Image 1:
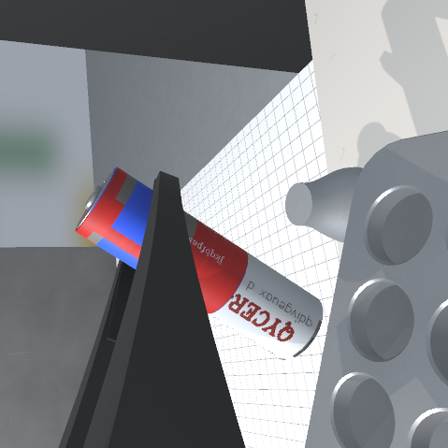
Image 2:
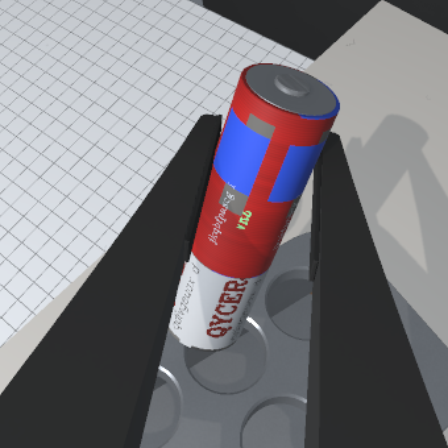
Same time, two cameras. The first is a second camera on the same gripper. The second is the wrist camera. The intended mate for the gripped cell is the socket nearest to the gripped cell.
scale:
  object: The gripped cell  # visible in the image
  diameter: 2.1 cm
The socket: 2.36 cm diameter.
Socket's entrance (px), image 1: (377, 319)
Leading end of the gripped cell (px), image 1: (297, 328)
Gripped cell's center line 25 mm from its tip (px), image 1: (228, 283)
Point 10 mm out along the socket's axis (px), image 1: (351, 313)
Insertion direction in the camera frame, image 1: [0.94, 0.22, 0.27]
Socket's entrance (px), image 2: (226, 350)
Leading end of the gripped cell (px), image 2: (202, 318)
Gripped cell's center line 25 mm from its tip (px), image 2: (229, 249)
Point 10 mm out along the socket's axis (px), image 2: (228, 336)
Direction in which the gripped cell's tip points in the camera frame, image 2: [-0.28, 0.80, 0.52]
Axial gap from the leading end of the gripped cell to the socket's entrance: 25 mm
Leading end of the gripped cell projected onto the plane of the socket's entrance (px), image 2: (200, 356)
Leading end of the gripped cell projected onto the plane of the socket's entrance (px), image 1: (366, 340)

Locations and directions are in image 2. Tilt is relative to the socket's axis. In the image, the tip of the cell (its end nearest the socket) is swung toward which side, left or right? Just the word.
left

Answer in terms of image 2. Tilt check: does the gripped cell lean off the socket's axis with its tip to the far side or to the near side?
Near side

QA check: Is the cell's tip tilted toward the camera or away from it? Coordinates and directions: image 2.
The tip is tilted 17° toward the camera.

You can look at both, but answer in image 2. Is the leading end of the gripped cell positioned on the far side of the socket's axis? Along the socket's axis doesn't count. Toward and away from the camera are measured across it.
No

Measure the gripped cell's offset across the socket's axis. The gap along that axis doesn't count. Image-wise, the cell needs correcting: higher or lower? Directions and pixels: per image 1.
Higher

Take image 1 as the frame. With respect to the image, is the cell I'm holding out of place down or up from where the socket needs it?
down

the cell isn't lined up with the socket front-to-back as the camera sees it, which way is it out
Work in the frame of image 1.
back, away from the camera

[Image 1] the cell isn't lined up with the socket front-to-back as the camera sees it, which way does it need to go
forward, toward the camera
